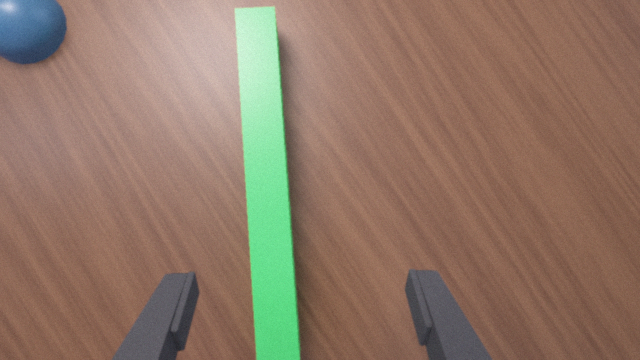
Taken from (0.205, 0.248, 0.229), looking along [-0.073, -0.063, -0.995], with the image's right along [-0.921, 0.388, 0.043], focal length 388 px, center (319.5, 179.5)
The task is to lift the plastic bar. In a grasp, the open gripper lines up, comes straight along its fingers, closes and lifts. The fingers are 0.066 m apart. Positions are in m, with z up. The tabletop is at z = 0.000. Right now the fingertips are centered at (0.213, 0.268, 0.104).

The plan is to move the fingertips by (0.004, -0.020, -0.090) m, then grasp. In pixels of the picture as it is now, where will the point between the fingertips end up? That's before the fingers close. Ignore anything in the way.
(282, 220)

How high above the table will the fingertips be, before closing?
0.014 m

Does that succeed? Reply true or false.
true

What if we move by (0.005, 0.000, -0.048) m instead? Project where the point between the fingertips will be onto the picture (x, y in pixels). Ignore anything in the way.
(293, 265)

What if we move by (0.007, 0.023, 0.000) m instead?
(309, 358)
